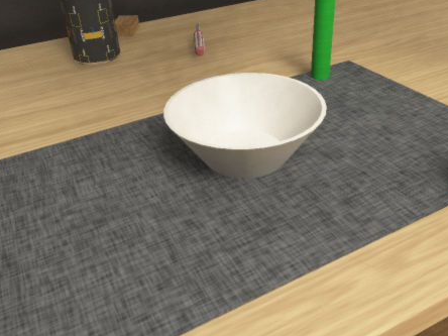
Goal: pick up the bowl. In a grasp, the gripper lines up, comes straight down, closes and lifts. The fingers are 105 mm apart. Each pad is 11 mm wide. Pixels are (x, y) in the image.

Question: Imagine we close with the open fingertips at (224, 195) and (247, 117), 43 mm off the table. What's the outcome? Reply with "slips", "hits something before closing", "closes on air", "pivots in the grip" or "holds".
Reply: pivots in the grip
